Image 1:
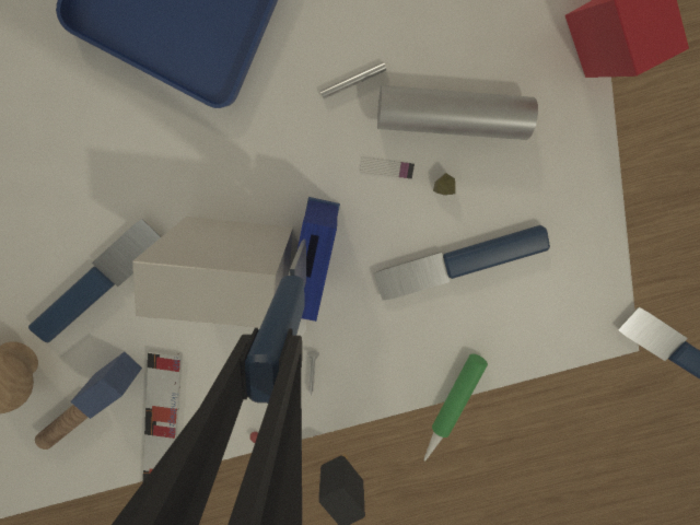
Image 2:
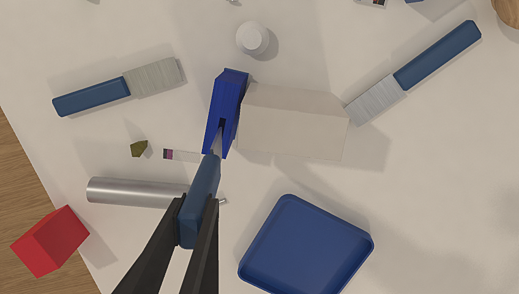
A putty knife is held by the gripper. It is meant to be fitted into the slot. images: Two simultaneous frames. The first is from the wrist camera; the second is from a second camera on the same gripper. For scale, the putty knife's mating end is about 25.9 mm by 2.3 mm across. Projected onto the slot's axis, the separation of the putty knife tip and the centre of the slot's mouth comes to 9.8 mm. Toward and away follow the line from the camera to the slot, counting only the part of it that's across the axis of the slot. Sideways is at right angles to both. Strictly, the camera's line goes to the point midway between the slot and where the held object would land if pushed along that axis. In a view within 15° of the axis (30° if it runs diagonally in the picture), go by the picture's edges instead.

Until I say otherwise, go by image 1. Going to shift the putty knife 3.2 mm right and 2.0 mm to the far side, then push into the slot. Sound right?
No. Tilt the putty knife's tail end 2° right, pivoting on its tip. Roll it 12° clockwise, as seen from its tail end. Then make that move, and guide it straight in.
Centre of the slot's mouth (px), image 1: x=310, y=256
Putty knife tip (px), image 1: x=305, y=257
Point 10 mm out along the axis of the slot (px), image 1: x=309, y=261
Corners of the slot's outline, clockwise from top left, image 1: x=310, y=234, x=319, y=236, x=310, y=277, x=302, y=276
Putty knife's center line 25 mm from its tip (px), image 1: x=300, y=272
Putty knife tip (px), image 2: x=221, y=140
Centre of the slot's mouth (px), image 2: x=219, y=134
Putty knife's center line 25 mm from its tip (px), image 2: x=217, y=151
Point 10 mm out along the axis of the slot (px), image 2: x=218, y=137
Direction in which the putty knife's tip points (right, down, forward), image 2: [0.01, -0.34, 0.94]
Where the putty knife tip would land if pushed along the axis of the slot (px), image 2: x=223, y=137
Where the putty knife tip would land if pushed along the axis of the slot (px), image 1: x=306, y=252
